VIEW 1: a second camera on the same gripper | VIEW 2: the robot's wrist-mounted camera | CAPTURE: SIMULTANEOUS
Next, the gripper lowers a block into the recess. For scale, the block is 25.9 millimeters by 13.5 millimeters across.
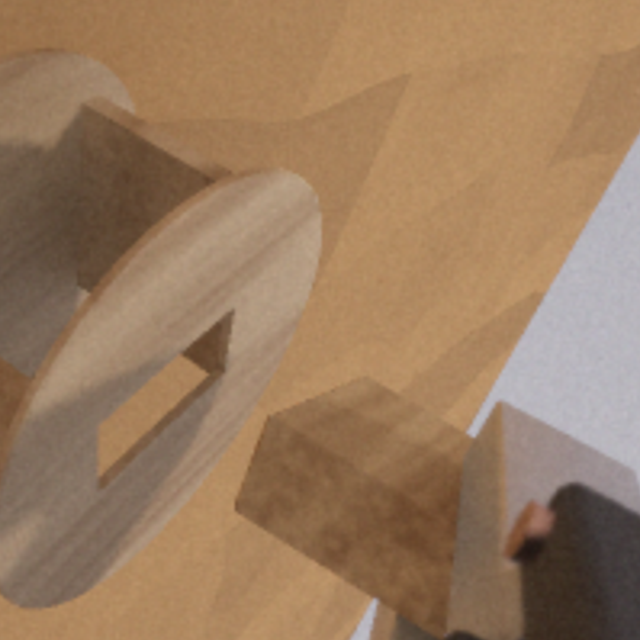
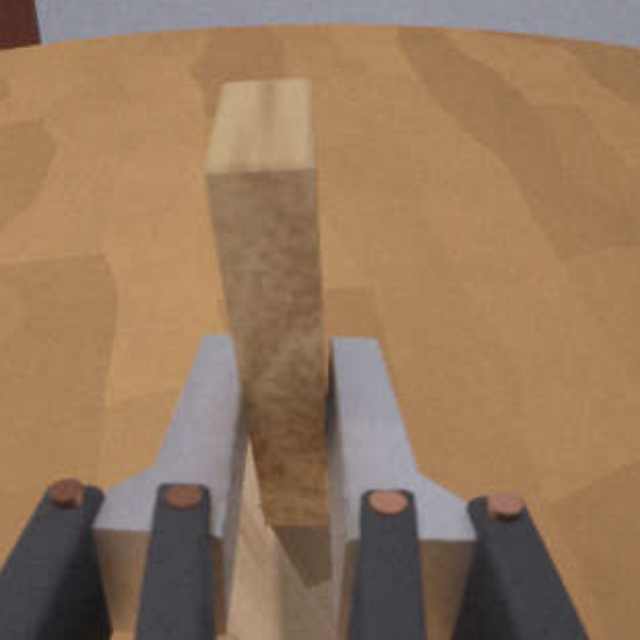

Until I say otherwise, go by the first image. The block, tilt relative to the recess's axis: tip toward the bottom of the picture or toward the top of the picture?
down
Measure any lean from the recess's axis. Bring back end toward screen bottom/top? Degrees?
Toward screen bottom, 3°
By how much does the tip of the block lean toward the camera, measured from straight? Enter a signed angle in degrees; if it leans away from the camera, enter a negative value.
-5°
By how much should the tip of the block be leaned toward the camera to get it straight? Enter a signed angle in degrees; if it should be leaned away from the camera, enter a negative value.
5°
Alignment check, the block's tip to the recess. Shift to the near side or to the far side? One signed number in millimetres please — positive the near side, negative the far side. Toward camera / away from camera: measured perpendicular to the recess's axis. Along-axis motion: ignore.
3.1
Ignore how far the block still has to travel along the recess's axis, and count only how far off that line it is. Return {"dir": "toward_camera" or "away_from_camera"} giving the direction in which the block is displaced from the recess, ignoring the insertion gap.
{"dir": "away_from_camera"}
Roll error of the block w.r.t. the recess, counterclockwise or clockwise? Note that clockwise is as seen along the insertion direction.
clockwise
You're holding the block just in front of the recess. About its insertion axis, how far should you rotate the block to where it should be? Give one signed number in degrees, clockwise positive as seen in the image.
-28°
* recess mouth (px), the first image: (166, 398)
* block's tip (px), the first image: (299, 436)
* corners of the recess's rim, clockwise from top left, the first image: (97, 427), (235, 305), (224, 374), (97, 493)
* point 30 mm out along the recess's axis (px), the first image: (354, 527)
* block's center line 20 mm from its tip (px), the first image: (431, 515)
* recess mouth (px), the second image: (309, 536)
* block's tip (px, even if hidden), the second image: (297, 476)
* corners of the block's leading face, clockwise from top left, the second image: (272, 433), (323, 432), (324, 523), (269, 524)
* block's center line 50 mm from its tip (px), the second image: (282, 314)
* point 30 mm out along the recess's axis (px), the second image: (316, 461)
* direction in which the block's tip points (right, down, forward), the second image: [0.09, 0.63, 0.77]
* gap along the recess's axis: 16.9 mm
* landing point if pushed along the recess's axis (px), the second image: (295, 517)
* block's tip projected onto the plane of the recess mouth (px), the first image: (197, 367)
